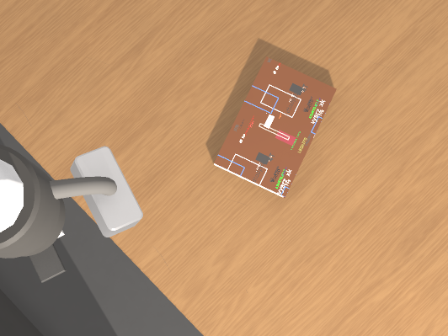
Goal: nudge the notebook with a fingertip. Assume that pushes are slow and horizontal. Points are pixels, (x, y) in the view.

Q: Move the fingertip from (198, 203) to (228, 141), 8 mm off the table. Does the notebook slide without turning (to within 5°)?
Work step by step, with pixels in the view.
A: In the view, it goes mostly up.
The center of mass is at (275, 126).
The push's line passes left of the center of mass.
Pushing up, left of the center of mass, turns it clockwise.
Answer: No
